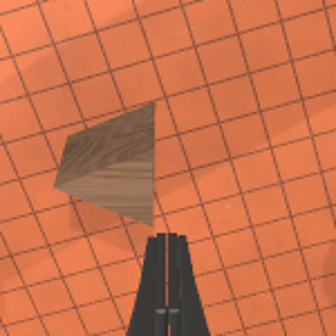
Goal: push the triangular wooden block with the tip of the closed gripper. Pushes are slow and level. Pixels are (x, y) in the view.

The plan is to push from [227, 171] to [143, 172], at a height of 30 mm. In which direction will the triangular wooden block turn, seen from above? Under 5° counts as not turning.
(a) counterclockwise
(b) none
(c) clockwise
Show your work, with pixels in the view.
In the view, it goes mostly left.
The center of mass is at [123, 160]. Projected to the push's height, it's at [121, 174].
The push's line passes through the center of mass.
Pushing left, through the center of mass, slides it with almost no turn.
Answer: b
